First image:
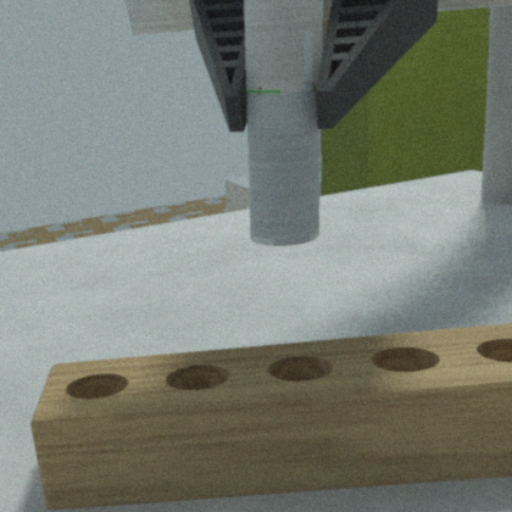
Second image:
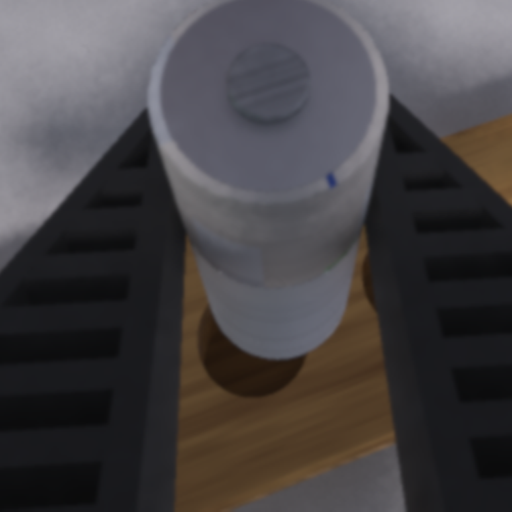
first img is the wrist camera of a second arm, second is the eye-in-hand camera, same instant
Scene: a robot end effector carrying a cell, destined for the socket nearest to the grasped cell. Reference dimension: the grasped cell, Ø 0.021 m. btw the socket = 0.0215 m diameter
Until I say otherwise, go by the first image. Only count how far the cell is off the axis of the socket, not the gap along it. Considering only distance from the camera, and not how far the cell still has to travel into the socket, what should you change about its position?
Move it closer to the camera

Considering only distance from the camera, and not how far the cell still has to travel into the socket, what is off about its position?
It is too far from the camera

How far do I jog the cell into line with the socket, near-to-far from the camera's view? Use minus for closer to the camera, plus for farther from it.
-1 mm

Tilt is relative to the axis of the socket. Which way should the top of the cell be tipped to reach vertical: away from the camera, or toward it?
away

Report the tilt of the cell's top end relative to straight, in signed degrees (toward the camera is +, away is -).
+2°

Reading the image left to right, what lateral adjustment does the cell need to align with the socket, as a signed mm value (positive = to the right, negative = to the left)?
+4 mm

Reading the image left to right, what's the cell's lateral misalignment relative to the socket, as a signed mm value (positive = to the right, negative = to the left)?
-4 mm

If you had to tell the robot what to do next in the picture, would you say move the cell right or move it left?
I'd say move it right.

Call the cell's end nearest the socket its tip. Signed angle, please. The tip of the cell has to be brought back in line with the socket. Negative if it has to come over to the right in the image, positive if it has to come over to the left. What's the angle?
-2°

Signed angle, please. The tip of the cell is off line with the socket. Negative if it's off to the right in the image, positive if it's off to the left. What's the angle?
2°
